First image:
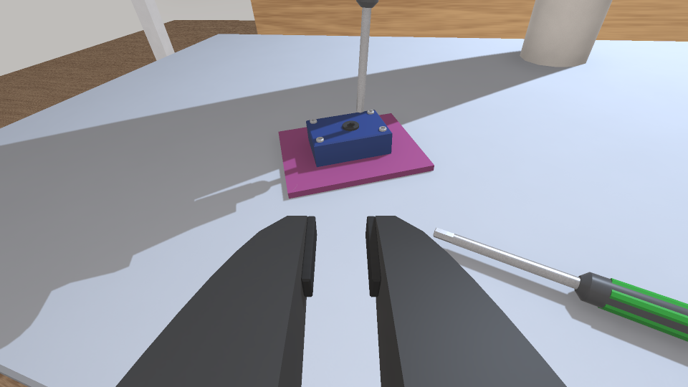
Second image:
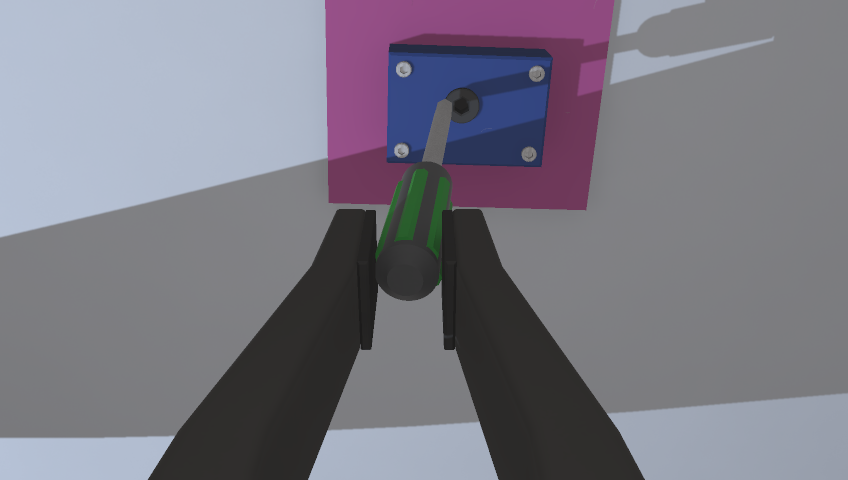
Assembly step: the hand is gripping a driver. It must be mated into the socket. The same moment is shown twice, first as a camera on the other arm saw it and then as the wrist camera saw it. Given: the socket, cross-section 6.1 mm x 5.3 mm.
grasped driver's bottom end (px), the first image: [359, 111]
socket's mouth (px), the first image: [350, 124]
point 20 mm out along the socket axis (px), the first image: [349, 99]
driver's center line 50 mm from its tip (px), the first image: [364, 36]
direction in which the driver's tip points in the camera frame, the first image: [-0.03, 0.82, 0.57]
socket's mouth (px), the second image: [462, 106]
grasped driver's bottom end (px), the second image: [444, 106]
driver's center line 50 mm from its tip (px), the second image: [432, 158]
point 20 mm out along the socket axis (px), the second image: [465, 121]
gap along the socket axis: 0.0104 m
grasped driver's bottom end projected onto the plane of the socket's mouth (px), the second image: [443, 99]
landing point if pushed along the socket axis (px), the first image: [360, 124]

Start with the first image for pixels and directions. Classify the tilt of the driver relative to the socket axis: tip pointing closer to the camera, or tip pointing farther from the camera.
closer

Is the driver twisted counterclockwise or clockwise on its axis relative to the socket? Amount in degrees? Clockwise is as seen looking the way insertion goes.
counterclockwise, 2°

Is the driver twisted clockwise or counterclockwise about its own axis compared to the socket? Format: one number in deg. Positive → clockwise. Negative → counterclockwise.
-2

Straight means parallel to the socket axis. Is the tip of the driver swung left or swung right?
It's swung left.

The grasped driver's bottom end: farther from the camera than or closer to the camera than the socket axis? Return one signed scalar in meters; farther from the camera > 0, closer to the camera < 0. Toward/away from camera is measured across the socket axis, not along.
-0.0007

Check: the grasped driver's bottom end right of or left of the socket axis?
right

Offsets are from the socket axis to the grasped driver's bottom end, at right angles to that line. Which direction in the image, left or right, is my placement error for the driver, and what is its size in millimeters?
Right, 7.1 mm

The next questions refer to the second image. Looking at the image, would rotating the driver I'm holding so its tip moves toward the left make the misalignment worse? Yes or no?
No

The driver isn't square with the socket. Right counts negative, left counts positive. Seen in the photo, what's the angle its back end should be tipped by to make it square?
-6°

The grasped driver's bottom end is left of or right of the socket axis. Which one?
left
